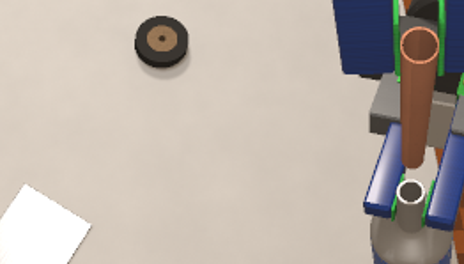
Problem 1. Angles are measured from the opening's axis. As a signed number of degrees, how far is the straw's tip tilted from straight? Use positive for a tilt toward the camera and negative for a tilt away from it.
-18°

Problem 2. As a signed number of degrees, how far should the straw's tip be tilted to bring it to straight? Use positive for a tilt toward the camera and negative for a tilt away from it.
+18°

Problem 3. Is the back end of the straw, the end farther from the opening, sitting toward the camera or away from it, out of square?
Toward the camera

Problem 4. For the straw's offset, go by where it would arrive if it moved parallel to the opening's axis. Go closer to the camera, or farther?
Closer.
